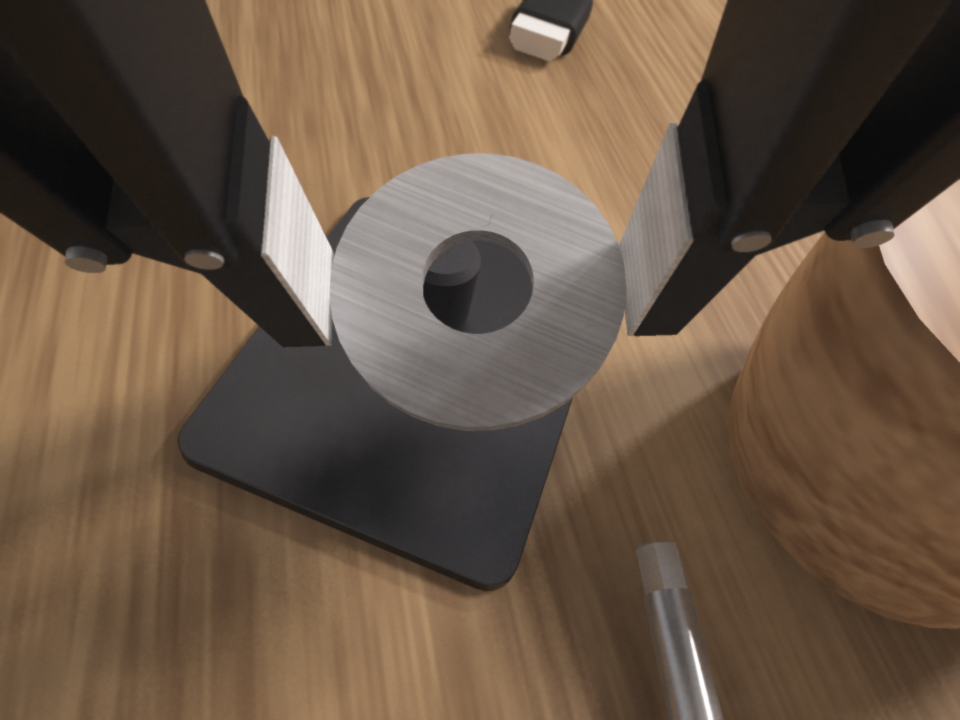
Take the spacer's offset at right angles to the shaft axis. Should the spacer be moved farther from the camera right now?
Yes

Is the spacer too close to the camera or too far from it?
Too close

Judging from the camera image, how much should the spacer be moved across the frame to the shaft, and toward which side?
9 mm toward the left

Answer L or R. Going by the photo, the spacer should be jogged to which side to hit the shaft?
L

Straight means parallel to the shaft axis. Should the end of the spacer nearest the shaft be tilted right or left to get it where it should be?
left

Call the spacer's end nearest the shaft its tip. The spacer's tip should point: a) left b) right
a

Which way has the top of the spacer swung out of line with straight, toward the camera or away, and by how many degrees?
Toward the camera, 20°

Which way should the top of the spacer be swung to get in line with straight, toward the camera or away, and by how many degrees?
Away from the camera, 20°

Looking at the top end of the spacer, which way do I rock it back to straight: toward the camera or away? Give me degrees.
Away from the camera, 20°
